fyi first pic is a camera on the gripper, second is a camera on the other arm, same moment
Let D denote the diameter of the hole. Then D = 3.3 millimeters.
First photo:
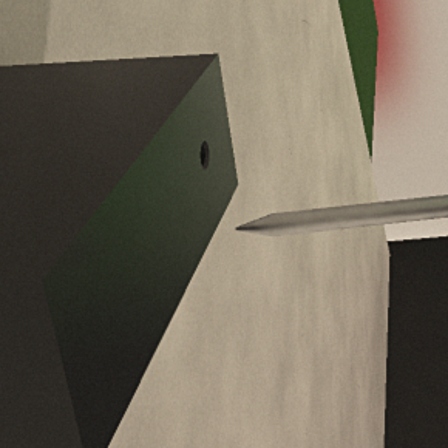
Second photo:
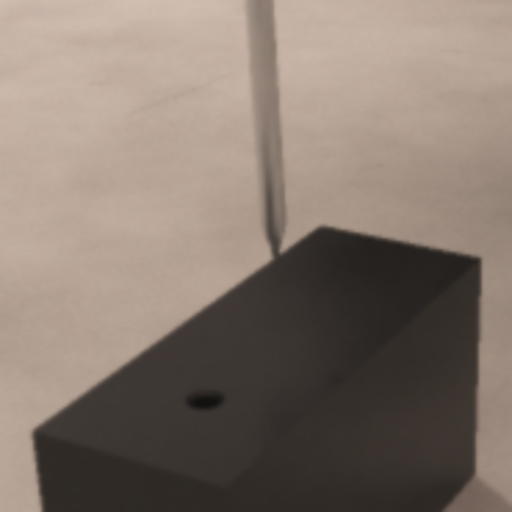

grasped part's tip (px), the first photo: (235, 228)
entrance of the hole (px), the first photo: (204, 155)
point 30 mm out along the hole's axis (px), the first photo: (410, 139)
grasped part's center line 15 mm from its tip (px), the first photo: (355, 216)
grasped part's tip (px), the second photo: (275, 259)
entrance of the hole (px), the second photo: (205, 399)
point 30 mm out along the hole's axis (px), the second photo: (187, 131)
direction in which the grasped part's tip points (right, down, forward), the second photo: [0.02, 0.86, 0.50]
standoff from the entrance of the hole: 8 mm
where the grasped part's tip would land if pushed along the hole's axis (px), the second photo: (278, 326)
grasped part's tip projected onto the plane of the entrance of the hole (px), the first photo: (166, 234)

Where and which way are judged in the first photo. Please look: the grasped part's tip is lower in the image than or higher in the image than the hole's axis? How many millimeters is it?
10 mm lower

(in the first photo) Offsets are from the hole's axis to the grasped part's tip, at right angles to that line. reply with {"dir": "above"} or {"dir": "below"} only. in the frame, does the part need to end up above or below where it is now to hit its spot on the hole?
{"dir": "above"}

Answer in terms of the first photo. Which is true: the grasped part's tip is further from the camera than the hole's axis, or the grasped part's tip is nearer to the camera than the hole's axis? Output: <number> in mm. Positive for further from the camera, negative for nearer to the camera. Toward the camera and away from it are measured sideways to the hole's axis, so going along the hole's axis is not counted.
-15

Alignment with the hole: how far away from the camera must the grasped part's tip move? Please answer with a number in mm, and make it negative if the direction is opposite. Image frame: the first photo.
15

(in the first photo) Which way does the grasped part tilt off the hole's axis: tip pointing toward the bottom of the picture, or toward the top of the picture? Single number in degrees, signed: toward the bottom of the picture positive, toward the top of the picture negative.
1

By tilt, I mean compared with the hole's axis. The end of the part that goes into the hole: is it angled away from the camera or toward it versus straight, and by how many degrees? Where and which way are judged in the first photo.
Toward the camera, 2°
